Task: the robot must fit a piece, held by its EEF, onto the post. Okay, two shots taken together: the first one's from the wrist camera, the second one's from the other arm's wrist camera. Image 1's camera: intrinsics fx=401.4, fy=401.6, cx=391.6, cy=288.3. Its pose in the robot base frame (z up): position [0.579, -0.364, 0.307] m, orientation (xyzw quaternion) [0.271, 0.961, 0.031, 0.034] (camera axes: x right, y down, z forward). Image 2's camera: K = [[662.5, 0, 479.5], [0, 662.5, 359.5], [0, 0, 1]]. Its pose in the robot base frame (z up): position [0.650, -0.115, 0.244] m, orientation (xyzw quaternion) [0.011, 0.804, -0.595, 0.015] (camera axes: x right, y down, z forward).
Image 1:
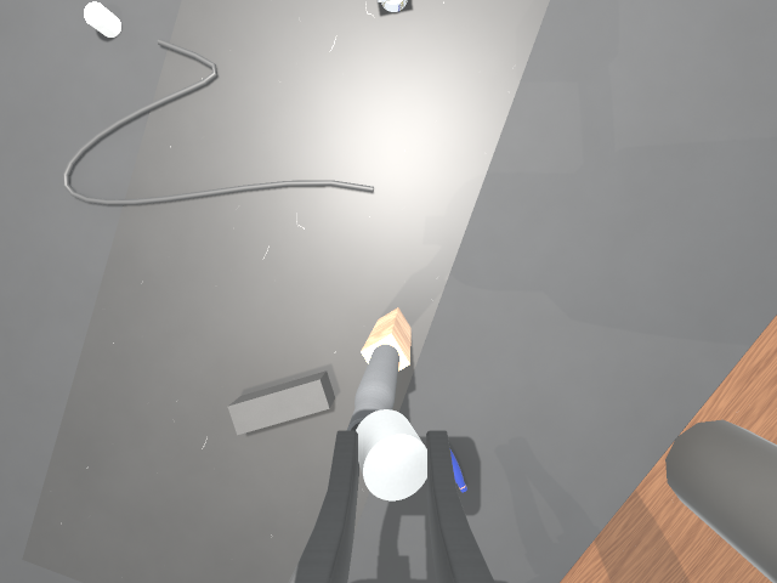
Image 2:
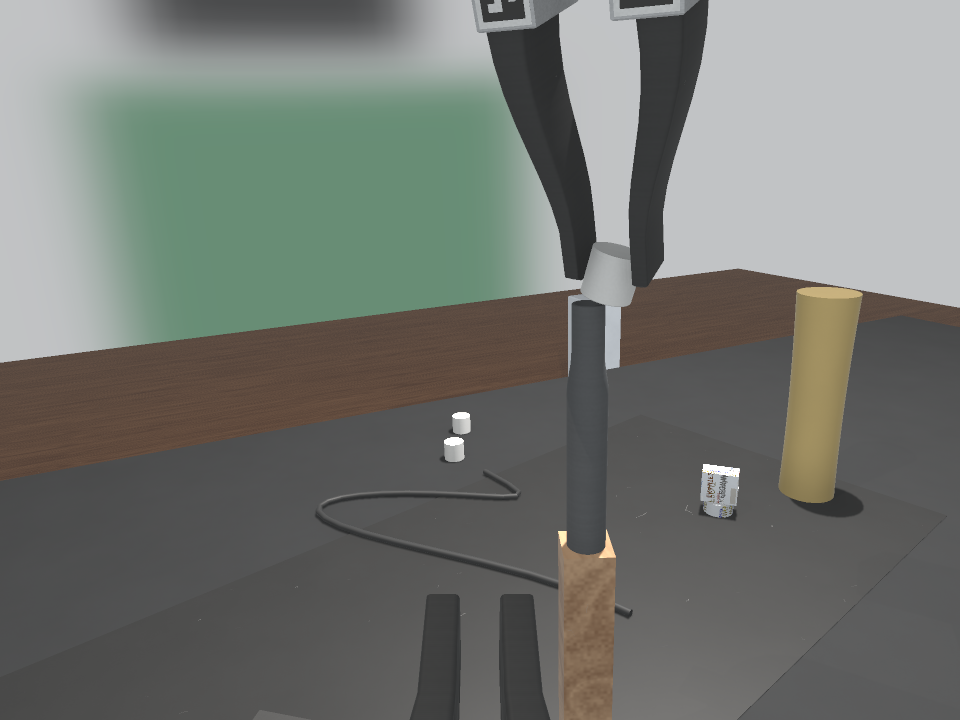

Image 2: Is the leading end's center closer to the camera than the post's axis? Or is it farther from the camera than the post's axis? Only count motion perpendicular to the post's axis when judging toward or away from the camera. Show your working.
Image 2: leading end at (605, 296), post at (588, 303)
Image 1: leading end at (383, 438), post at (365, 437)
Let g be the gap along the axis, d the offset away from image 2's camera, and s the offset to the right in image 2
s ≈ 5.4 mm
In image 2 it looks 2.0 mm out along the axis: 0.98 g + 0.21 d = 2.0
In image 1 it looks -1.0 mm out along the axis: 0.43 g - 0.73 d - 0.53 s = -1.0
Solving: g = 2.3 mm, d = -1.2 mm
So: Closer
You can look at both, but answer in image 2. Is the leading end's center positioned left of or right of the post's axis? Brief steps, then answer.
Leading end at (605, 296), post at (588, 303)
Gap along the axis ≈ 2.4 mm
Pushed straight on, it lands at (605, 303)
Its miss has a component of 16.7 px right
Scale that way ≈ 3.12 px/mm
Offset = 16.7 / 3.12 = 5.4 mm
So: Right
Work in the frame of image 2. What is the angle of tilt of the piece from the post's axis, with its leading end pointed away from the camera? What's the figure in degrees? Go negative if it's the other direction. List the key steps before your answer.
Leading end at (605, 296)
10 mm back along its center line: (614, 267)
If it were straight, that would be at (605, 265)
The difference has a component of 0.6 px closer to the camera
At about 0.51 px/mm, that's 0.6 / 0.51 = 1.2 mm
Its rear end leans asin(1.2 / 10) = 7° that way, so its leading end points farther from the camera
So: +7
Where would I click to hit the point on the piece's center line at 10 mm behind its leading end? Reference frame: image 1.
(391, 456)
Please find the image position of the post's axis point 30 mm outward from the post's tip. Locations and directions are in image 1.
(348, 501)
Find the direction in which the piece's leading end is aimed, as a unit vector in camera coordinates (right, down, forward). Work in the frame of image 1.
[-0.23, -0.09, 0.97]
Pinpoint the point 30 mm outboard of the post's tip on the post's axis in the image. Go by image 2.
(589, 209)
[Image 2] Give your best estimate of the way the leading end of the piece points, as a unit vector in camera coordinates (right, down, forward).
[-0.19, 0.88, 0.44]
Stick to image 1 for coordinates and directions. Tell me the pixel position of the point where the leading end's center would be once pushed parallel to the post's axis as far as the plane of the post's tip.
(384, 434)
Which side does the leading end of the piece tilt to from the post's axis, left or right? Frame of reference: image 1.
Left
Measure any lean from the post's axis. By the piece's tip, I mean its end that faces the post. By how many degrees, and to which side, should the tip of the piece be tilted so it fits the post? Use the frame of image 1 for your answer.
16° to the right
